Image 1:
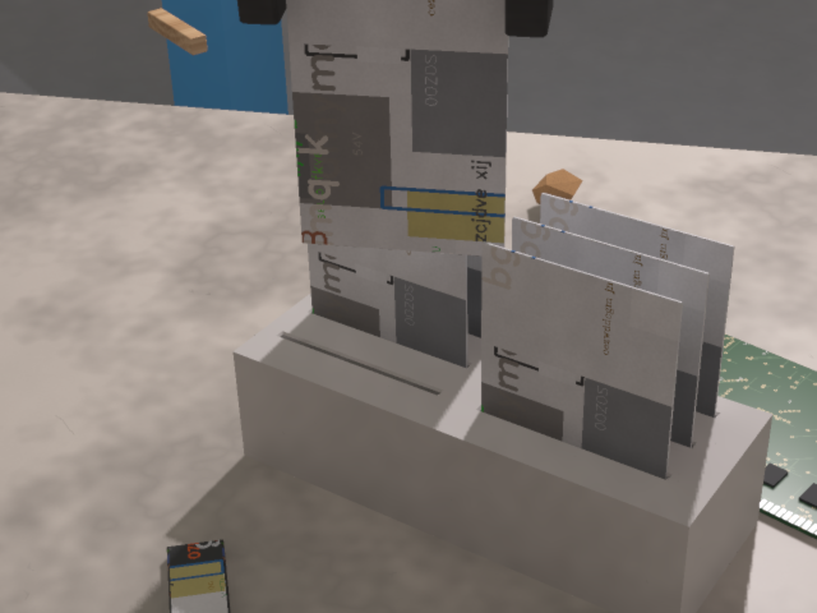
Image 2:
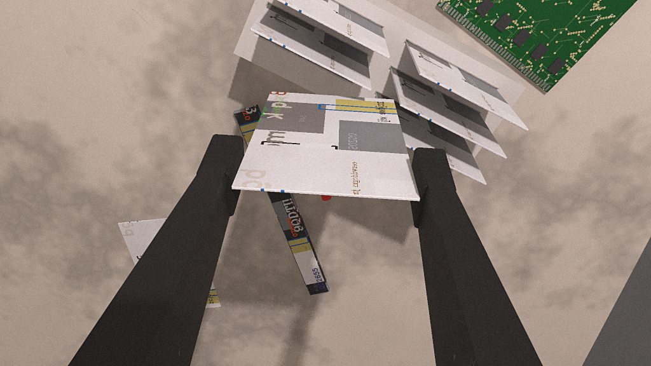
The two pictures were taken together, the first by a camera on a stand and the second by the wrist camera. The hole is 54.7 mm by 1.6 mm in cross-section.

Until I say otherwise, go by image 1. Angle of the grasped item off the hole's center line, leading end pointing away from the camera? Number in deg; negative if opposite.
-1
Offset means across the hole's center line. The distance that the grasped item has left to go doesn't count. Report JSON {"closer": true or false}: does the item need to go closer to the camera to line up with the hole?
{"closer": false}
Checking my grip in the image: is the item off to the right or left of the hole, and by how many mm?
Right, 13 mm
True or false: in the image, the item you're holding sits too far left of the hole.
False
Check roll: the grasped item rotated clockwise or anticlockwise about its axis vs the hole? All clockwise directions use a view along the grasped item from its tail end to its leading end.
Anticlockwise
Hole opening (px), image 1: (357, 362)
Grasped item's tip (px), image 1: (402, 249)
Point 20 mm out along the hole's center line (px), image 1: (354, 302)
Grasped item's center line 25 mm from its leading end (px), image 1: (400, 164)
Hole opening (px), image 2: (305, 58)
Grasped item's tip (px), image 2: (332, 96)
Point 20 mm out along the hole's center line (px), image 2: (302, 69)
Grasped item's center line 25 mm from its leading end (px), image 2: (330, 116)
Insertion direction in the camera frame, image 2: [0.03, -0.49, 0.87]
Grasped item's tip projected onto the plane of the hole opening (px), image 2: (334, 68)
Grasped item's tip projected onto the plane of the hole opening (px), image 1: (406, 375)
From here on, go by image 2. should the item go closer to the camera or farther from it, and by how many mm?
closer to the camera, 3 mm
